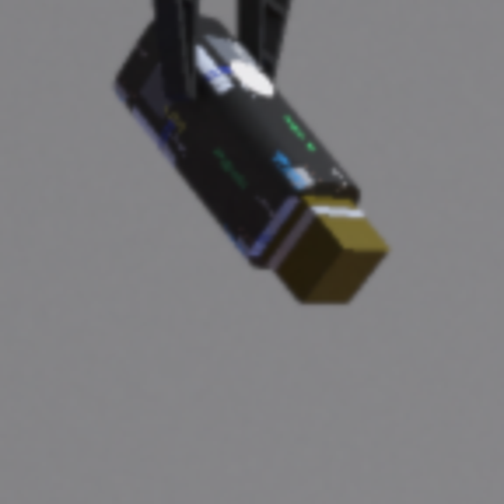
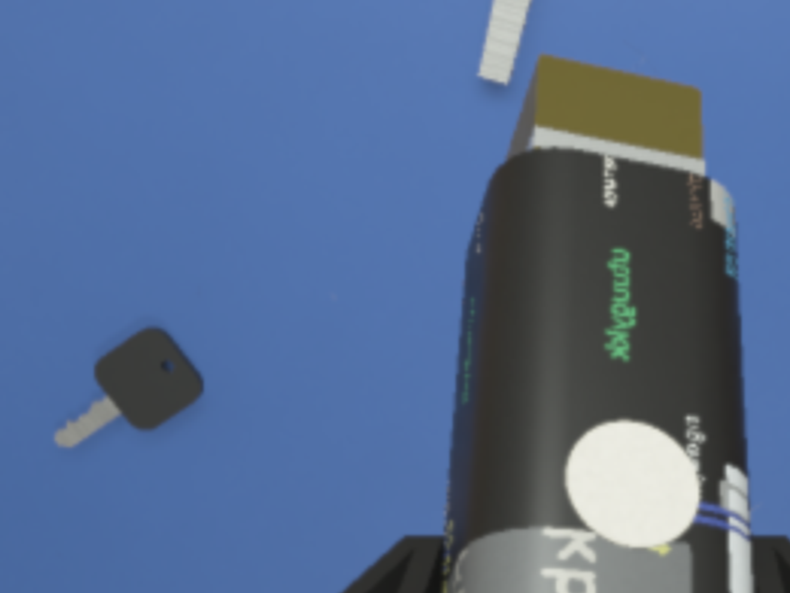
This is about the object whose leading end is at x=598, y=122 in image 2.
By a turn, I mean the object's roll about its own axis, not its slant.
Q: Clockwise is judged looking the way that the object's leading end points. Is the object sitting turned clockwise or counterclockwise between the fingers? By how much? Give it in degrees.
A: 17° clockwise
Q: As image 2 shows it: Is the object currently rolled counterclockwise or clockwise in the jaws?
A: clockwise
